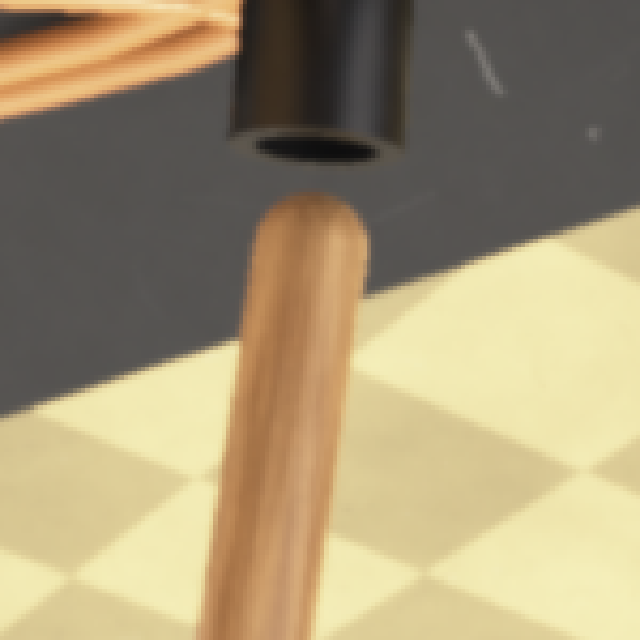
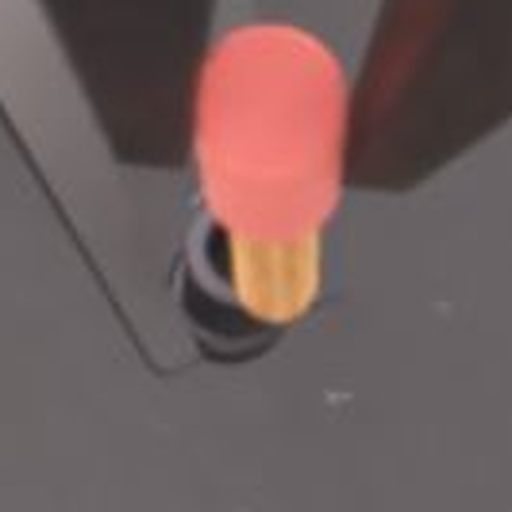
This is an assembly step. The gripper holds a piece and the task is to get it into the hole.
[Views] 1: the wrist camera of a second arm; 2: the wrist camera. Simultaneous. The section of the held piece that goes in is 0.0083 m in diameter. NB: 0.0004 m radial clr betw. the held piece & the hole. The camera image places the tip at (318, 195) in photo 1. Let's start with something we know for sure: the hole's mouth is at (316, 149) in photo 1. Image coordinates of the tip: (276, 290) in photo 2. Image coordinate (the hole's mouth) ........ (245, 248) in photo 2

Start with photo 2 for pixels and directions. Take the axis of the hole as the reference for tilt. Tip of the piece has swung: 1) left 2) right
2
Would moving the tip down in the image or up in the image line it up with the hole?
up
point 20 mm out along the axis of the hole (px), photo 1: (296, 427)
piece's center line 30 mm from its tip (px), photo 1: (259, 601)
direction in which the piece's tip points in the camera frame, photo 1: [0.12, -0.95, 0.30]
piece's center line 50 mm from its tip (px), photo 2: (271, 168)
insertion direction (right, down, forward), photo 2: [-0.12, 0.15, 0.98]
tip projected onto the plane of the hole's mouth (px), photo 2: (275, 294)
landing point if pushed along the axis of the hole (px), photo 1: (320, 168)
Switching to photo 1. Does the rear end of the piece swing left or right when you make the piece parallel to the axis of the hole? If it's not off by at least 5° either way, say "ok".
ok
